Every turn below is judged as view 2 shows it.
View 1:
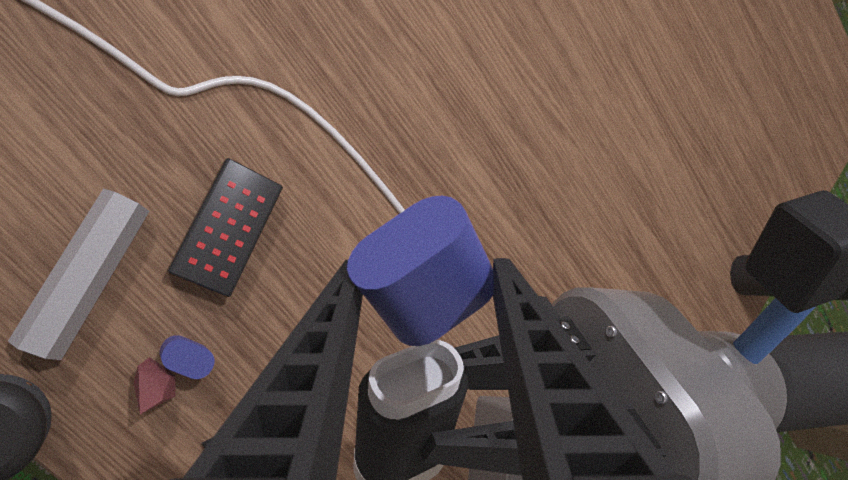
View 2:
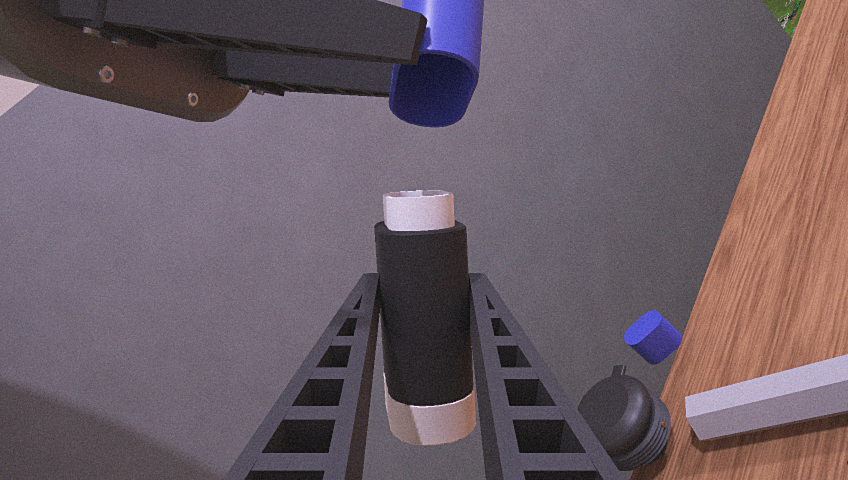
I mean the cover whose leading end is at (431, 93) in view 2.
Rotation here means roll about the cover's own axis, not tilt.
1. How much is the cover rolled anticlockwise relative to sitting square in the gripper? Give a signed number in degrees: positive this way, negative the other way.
-28
